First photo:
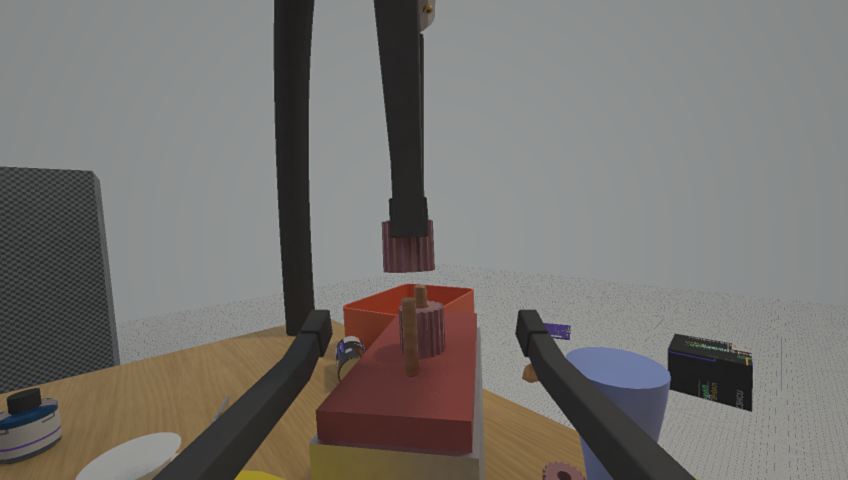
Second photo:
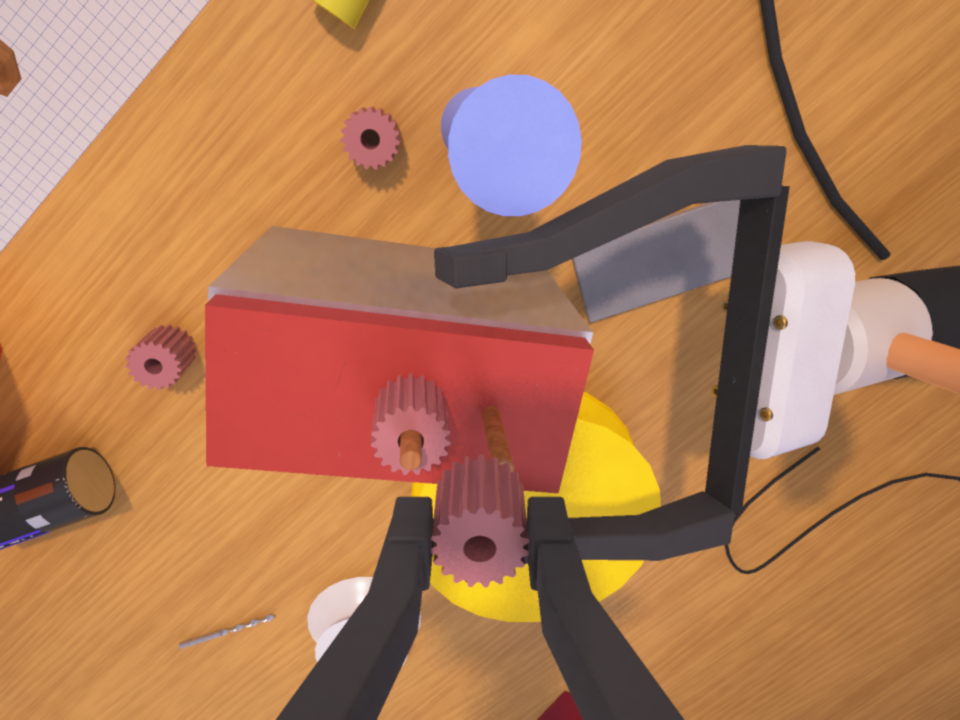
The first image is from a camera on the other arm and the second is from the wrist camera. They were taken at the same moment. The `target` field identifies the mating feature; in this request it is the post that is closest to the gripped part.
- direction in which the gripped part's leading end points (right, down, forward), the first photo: [0.04, 1.00, -0.03]
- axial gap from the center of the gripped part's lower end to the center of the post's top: 10.3 mm
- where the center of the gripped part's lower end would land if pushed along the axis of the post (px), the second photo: [476, 469]

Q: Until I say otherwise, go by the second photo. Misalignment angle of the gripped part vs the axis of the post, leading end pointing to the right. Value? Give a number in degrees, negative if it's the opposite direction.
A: +5

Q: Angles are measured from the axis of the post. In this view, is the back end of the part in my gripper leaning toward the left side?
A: Yes
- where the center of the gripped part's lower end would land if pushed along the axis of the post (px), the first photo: [410, 294]
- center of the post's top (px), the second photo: [503, 469]

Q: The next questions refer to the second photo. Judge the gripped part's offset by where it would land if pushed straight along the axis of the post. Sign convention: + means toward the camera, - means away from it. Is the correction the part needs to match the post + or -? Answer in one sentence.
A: The correction is -.

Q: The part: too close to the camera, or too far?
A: Too close
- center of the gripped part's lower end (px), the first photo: [409, 270]
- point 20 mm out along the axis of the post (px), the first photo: [405, 250]
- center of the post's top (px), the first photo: [408, 298]
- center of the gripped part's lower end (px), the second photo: [479, 492]

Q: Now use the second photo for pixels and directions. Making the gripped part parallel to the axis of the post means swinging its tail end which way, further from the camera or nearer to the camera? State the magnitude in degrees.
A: further, 1 degree

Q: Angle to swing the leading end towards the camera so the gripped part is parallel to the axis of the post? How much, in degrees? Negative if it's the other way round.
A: +1

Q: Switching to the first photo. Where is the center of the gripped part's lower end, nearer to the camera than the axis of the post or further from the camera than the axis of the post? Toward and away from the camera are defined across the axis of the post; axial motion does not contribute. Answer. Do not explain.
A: further

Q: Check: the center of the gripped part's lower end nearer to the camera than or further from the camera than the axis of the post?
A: further
